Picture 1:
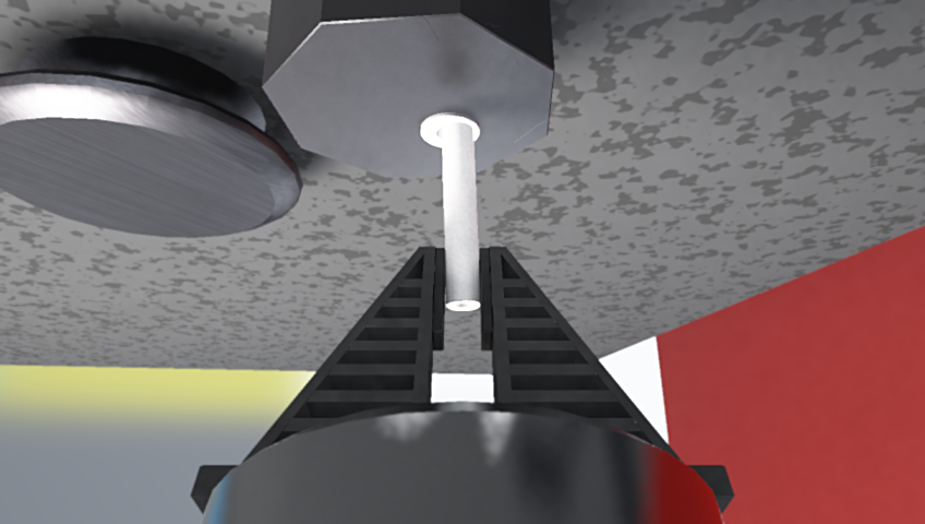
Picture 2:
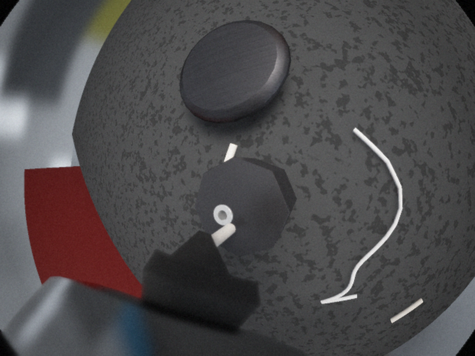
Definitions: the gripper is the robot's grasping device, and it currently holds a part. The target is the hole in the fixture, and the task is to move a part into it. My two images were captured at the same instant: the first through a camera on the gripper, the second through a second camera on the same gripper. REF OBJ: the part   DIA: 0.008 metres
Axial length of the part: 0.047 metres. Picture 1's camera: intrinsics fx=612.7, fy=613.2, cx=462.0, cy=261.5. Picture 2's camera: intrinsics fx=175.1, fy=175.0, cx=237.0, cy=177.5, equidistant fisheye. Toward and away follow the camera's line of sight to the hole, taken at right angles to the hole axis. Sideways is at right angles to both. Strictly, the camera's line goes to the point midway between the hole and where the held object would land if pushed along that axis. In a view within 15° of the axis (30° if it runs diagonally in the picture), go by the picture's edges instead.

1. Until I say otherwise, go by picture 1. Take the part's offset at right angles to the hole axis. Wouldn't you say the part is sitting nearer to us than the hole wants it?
Yes

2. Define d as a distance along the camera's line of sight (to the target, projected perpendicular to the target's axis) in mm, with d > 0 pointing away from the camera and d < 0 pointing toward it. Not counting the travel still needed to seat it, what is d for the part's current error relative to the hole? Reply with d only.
-12.2

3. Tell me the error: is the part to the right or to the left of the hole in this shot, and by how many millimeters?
To the right, 2.1 millimeters

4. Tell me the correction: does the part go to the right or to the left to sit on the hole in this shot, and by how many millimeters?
To the left, 2.1 millimeters
